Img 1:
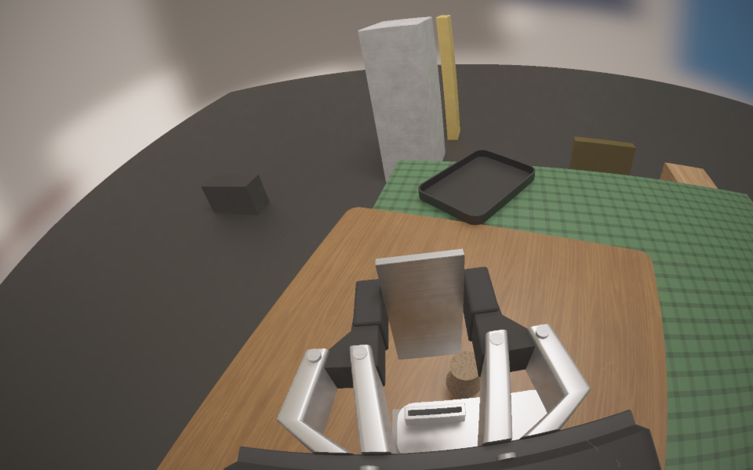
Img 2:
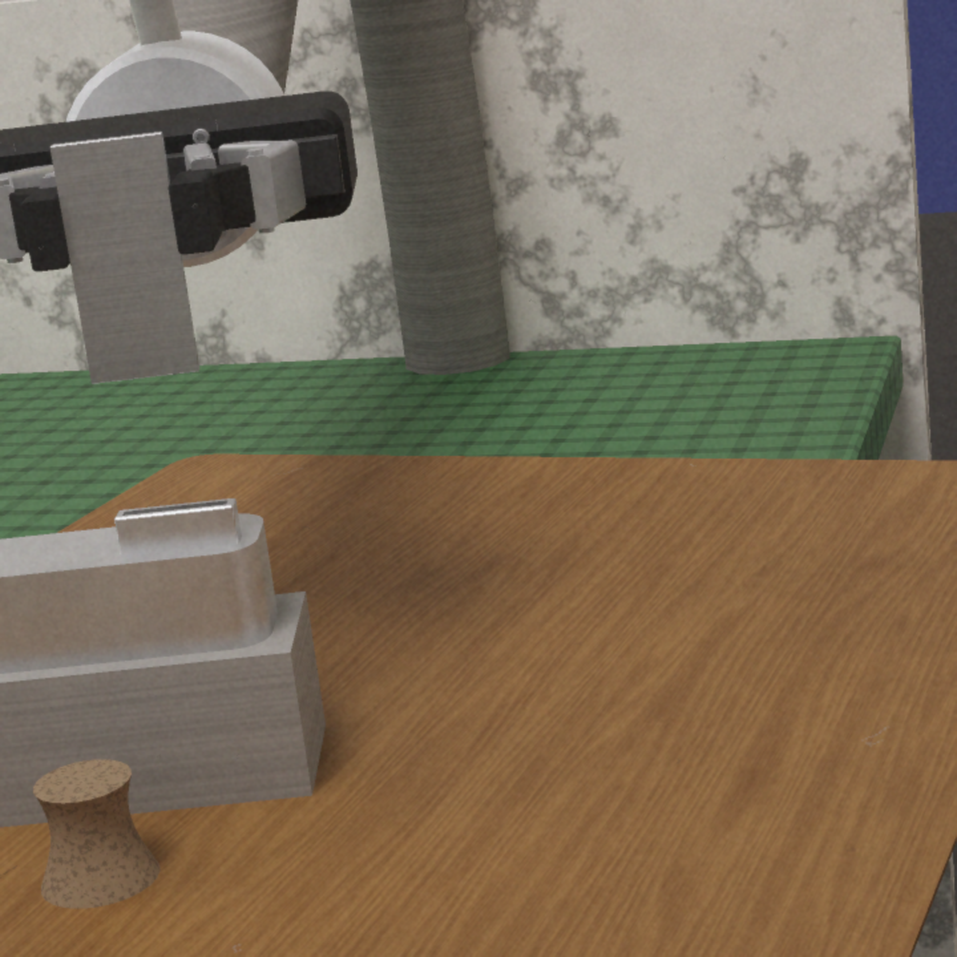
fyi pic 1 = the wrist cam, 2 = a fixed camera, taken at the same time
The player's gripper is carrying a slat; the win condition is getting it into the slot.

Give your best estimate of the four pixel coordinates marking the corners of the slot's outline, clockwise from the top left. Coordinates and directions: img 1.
(407, 410), (461, 406), (462, 412), (407, 416)
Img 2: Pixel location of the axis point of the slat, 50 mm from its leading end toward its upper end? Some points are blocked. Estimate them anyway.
(115, 196)
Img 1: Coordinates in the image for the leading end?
(429, 354)
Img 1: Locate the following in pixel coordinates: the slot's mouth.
(434, 411)
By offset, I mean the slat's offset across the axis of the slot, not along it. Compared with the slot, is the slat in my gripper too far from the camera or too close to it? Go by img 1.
It's too far from the camera.
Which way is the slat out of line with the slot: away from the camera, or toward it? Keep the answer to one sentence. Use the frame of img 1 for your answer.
It is out of line away from the camera.
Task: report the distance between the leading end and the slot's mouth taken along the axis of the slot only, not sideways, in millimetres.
42.9 mm
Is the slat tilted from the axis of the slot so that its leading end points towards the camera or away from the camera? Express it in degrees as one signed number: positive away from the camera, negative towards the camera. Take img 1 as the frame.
0
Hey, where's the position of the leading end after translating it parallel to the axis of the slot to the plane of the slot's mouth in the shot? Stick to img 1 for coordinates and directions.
(432, 389)
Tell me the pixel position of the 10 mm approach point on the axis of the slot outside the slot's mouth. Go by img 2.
(169, 474)
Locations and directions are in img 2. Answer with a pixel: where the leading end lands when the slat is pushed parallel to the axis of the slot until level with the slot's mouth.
(170, 523)
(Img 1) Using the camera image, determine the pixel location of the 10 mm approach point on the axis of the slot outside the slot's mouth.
(434, 405)
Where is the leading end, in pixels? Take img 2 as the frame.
(145, 376)
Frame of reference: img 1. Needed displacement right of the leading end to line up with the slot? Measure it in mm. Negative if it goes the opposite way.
0.4
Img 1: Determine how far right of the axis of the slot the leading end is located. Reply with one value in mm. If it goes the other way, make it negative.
-0.4
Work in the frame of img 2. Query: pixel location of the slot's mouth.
(175, 508)
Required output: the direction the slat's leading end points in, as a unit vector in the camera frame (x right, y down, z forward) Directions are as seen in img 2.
[0.11, 0.95, 0.29]
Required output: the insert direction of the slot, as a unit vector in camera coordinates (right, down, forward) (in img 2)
[0.11, 0.95, 0.29]
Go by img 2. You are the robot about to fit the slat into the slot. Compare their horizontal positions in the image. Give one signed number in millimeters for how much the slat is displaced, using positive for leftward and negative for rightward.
+2.0 mm
